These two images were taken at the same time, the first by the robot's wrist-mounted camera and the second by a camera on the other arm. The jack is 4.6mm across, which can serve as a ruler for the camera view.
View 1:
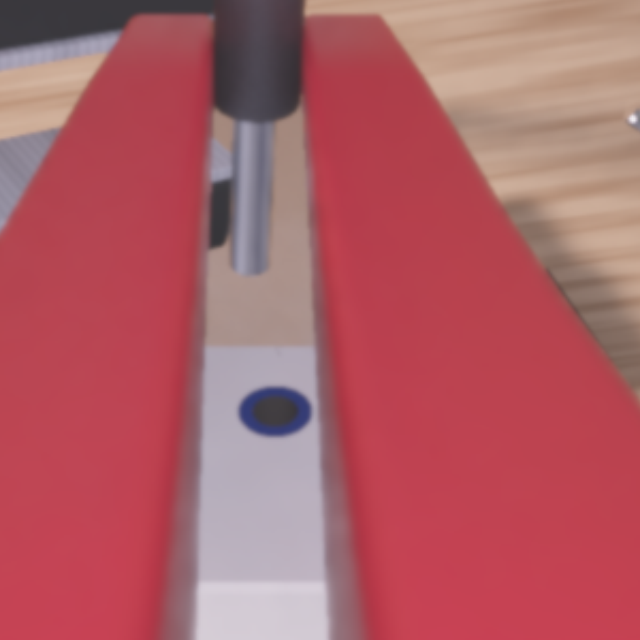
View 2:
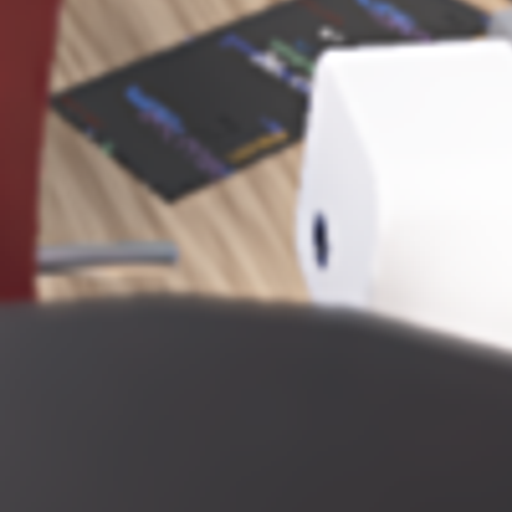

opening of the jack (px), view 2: (321, 240)
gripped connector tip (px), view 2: (177, 255)
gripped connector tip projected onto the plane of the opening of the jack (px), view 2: (326, 243)
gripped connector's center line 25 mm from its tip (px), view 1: (258, 28)
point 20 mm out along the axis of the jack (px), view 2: (162, 253)
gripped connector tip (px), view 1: (250, 267)
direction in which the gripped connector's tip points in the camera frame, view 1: [-0.05, 0.88, 0.47]
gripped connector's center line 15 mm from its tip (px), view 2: (53, 261)
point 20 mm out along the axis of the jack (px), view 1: (275, 245)
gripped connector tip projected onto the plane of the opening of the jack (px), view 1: (251, 421)
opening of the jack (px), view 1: (275, 411)
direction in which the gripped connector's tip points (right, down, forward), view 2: [0.99, -0.05, 0.09]

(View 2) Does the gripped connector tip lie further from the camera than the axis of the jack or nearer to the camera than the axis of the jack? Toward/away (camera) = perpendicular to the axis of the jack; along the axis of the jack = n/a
nearer

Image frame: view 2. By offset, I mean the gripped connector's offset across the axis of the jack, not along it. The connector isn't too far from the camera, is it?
No, it isn't.
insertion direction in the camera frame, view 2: [0.99, -0.09, 0.10]

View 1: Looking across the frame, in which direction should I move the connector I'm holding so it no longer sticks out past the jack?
To the right.
